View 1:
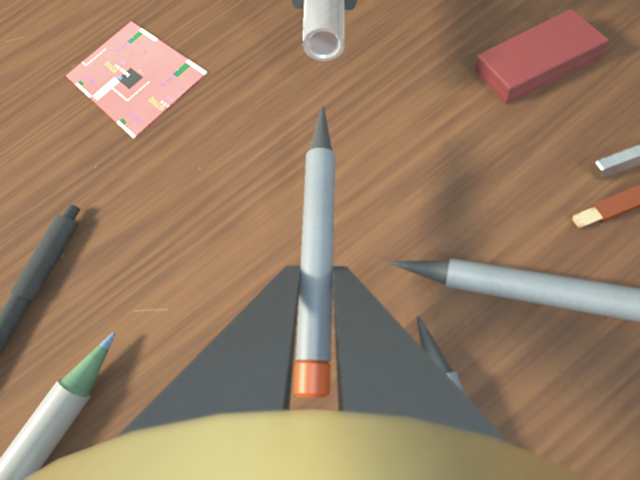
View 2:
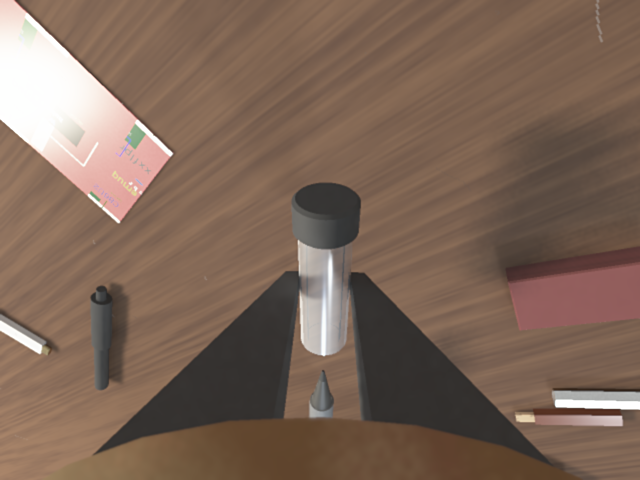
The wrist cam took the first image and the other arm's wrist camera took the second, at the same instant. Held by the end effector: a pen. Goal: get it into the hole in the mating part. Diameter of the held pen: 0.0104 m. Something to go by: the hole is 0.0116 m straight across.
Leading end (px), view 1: (322, 106)
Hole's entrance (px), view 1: (323, 45)
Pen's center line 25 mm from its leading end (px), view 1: (320, 166)
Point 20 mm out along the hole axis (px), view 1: (323, 87)
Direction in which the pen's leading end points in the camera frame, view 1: [0.03, -0.94, 0.34]
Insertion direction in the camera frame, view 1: [0.01, -0.94, 0.35]
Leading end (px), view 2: (323, 370)
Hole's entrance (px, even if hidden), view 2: (323, 336)
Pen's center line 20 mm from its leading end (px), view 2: (321, 399)
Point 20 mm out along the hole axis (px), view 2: (323, 371)
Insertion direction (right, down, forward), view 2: [0.01, -0.80, -0.60]
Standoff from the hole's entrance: 25 mm
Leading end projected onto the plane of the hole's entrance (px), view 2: (323, 327)
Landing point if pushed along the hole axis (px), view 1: (323, 53)

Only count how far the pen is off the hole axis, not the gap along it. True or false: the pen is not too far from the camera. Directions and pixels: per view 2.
False

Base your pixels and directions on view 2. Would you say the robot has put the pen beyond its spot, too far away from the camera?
Yes

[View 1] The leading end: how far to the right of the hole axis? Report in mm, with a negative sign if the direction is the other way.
0

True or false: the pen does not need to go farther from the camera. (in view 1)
True

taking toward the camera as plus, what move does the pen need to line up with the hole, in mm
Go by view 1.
+4 mm
